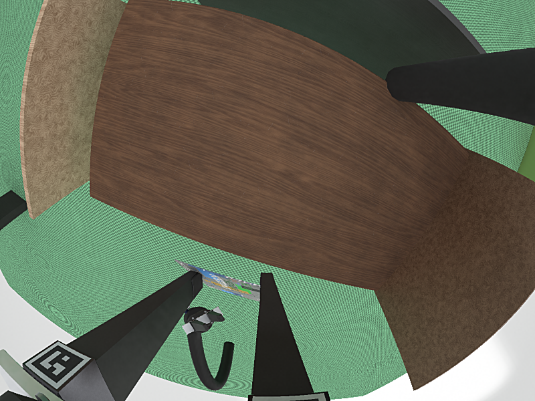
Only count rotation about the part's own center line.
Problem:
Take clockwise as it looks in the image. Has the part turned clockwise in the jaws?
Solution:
Yes

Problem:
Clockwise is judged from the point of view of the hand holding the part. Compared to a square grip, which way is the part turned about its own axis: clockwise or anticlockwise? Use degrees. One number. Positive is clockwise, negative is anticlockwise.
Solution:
14.2

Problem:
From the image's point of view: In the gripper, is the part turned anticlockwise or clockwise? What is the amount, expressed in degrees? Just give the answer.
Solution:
14.2° clockwise

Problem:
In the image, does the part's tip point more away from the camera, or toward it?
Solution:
Away

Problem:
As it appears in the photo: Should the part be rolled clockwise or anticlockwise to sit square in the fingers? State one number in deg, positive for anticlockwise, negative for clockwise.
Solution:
14.2
